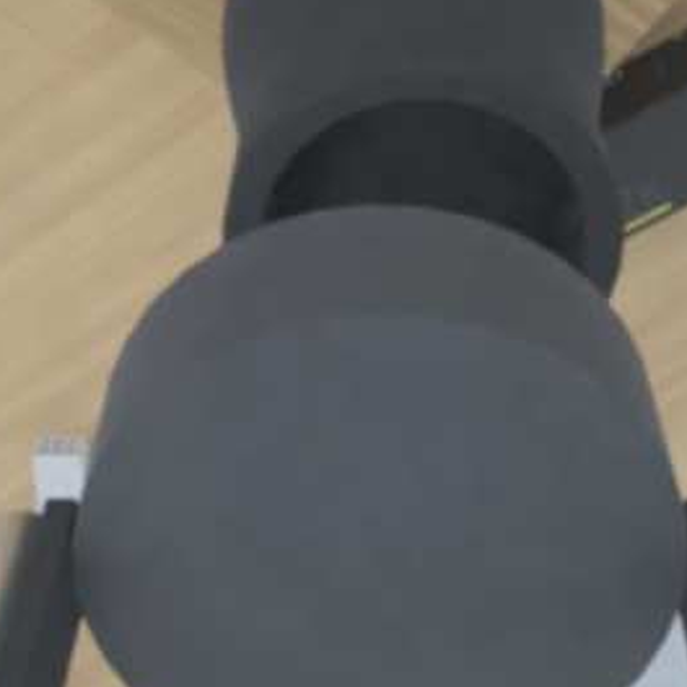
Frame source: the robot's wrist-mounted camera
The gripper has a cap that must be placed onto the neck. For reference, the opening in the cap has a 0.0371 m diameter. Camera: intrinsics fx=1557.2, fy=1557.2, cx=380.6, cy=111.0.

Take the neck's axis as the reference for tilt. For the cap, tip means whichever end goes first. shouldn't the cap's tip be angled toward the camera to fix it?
no
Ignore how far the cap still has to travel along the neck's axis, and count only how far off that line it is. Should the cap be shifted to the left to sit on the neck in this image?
No
